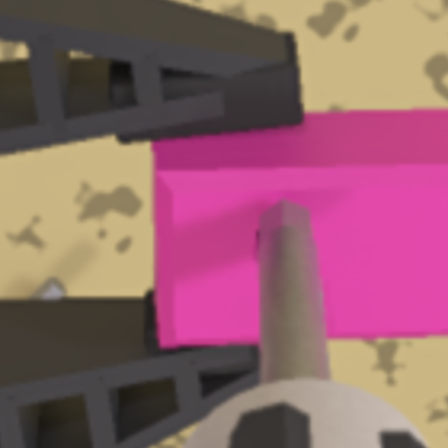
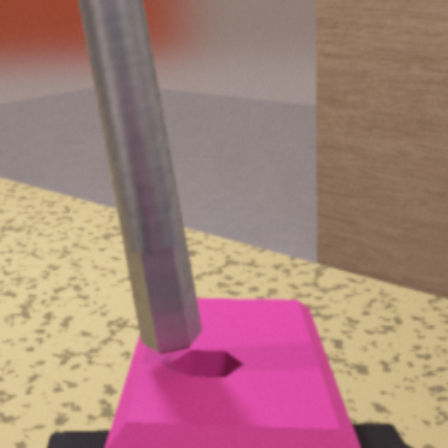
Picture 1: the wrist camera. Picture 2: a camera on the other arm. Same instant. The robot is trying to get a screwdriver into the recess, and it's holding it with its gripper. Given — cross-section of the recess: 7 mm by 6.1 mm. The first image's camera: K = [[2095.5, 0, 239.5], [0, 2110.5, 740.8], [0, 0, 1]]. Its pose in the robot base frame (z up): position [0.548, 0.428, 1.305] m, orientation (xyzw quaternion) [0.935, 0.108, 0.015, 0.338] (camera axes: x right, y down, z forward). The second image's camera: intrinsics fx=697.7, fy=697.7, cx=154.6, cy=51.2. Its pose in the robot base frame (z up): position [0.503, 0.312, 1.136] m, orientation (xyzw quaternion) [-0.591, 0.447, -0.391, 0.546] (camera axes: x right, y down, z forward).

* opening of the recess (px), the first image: (283, 246)
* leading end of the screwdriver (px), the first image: (286, 225)
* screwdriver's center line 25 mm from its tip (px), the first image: (291, 304)
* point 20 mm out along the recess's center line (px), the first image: (302, 338)
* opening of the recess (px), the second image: (207, 363)
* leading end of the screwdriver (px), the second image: (172, 340)
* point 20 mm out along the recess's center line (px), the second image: (204, 156)
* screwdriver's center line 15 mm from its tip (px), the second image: (145, 190)
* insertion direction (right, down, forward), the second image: [0.01, 1.00, -0.02]
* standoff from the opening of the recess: 2.1 mm
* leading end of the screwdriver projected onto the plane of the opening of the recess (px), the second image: (173, 362)
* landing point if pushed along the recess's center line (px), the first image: (284, 216)
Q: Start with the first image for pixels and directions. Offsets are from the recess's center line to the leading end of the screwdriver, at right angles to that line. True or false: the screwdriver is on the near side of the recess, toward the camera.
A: True
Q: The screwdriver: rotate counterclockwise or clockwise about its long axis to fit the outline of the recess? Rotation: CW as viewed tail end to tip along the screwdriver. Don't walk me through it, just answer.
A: clockwise
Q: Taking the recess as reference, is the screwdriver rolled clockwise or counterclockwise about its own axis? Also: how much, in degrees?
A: 9 deg counterclockwise
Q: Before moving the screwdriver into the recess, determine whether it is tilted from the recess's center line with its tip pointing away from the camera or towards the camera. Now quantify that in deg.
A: 10 deg away
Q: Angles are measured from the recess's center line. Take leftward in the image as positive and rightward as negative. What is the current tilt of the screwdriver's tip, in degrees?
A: -2°
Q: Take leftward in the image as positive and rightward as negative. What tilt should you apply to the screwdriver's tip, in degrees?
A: 2°
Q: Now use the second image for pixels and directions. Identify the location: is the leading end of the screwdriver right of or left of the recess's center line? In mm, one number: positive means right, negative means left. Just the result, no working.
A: -3.3
